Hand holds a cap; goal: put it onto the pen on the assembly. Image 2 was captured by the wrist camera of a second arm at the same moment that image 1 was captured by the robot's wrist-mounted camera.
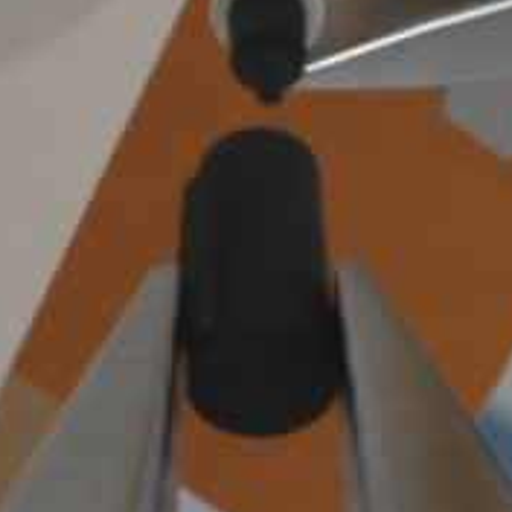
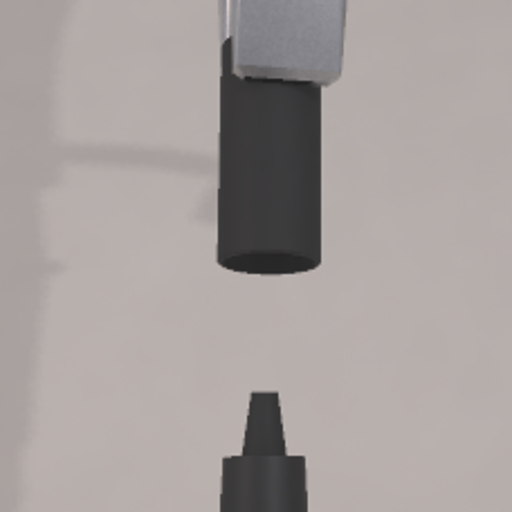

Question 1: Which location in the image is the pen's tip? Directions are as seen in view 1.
(269, 95)
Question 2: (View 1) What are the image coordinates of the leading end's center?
(258, 175)
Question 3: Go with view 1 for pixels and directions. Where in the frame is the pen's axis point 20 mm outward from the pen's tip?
(272, 174)
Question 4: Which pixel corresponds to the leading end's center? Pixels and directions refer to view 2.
(269, 263)
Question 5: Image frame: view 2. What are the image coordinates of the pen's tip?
(264, 392)
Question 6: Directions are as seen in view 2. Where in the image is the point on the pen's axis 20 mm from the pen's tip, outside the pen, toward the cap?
(265, 269)
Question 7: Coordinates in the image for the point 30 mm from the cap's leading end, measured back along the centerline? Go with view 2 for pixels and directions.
(270, 93)
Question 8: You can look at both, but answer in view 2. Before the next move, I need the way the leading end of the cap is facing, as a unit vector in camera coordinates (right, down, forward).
[0.00, 0.98, -0.18]
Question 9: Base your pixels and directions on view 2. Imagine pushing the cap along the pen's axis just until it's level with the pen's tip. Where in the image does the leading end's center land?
(268, 393)
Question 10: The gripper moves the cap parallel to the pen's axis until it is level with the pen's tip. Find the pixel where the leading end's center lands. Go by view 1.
(257, 91)
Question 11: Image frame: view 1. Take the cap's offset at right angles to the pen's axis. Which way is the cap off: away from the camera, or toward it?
toward
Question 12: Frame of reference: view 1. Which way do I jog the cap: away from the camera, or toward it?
away
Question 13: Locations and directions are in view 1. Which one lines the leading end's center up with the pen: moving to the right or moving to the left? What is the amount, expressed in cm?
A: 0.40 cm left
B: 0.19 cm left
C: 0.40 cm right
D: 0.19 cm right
D
